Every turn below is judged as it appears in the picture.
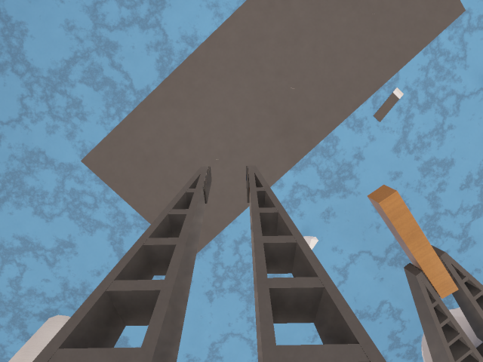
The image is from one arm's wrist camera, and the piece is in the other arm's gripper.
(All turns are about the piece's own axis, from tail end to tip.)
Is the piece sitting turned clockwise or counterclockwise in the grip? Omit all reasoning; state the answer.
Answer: clockwise
